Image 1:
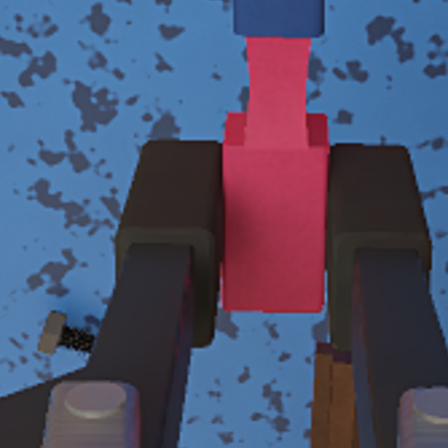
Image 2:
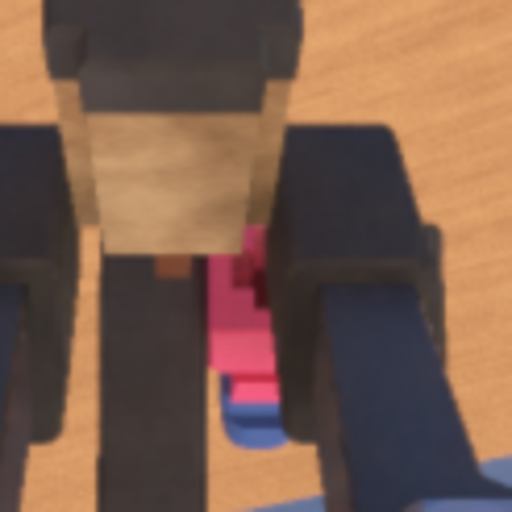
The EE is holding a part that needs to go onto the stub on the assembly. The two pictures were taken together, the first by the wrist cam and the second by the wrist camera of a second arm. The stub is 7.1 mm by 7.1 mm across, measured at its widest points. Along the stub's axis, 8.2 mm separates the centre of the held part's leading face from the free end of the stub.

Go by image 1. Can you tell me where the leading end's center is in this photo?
(273,290)
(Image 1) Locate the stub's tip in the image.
(344,348)
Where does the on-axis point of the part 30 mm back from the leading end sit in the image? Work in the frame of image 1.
(278,52)
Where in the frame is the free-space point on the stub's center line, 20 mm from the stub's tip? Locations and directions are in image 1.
(353,201)
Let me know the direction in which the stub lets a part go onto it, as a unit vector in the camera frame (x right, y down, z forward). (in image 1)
[-0.05, 0.94, 0.35]
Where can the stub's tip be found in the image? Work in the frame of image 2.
(173,237)
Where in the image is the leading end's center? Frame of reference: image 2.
(272,269)
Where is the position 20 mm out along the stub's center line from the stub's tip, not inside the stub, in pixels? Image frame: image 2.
(173,288)
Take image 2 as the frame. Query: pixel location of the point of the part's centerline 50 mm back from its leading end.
(261,359)
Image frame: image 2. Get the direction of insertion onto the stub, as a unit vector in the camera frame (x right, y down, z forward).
[0.00, -0.34, -0.94]
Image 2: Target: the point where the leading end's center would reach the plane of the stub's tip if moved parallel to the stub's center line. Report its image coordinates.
(276,247)
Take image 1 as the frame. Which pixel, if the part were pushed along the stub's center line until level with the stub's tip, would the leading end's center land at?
(270,350)
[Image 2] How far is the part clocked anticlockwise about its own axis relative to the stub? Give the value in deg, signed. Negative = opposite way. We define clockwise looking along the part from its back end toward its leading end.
0.0
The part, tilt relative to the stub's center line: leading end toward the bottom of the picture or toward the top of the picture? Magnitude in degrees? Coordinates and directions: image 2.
down, 1.5°
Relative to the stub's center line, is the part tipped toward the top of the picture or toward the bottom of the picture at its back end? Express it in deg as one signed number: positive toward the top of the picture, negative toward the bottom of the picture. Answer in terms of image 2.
1.5
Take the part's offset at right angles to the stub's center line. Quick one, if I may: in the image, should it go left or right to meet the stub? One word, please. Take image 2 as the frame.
left
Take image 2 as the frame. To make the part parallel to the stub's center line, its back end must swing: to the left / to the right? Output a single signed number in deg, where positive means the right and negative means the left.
-1.0
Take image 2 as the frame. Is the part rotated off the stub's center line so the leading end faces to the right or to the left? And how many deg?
left, 1.0°
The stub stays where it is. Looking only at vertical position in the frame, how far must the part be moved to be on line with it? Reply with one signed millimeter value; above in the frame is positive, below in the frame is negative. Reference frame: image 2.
+0.9 mm
